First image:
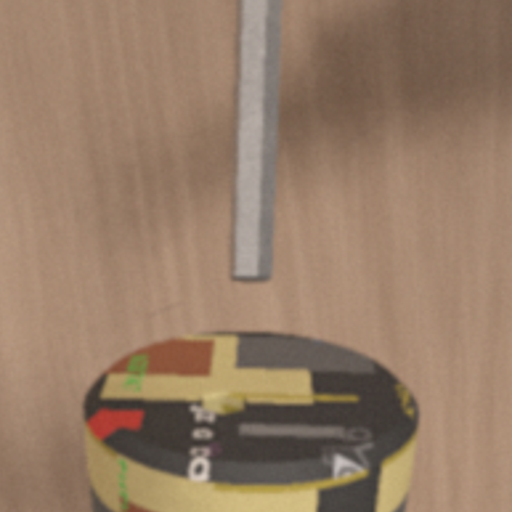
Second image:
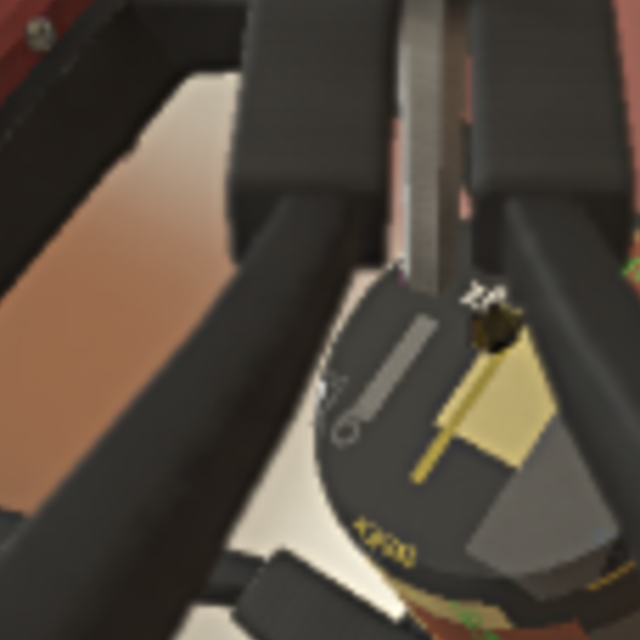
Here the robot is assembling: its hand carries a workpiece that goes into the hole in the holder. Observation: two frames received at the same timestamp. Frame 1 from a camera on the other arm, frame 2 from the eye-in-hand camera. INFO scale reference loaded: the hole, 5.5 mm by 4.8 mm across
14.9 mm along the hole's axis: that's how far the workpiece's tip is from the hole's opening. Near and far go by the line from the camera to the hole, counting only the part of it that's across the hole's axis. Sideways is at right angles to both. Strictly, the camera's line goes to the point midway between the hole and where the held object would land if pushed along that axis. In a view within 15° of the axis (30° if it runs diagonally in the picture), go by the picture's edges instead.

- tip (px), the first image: [250, 280]
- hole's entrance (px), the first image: [223, 402]
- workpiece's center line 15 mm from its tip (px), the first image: [254, 137]
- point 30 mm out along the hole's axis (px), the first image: [226, 133]
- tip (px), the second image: [430, 271]
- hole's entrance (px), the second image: [496, 327]
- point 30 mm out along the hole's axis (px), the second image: [391, 152]
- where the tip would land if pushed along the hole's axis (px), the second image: [480, 352]
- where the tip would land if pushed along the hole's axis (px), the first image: [247, 402]
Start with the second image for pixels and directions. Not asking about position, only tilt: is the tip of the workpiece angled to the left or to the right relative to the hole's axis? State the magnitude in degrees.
10.4° left
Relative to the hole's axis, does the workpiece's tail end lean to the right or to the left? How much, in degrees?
10.4° right
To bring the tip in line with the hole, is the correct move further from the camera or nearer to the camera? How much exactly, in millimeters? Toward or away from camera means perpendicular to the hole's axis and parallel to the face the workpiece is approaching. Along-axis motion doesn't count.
1.4 mm further
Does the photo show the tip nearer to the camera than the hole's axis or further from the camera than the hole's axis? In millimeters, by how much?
1.4 mm nearer
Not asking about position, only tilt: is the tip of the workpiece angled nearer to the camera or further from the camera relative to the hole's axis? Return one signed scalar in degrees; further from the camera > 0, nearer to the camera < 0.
21.2
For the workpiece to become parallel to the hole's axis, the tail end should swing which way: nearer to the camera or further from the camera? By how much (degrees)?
21.2° further
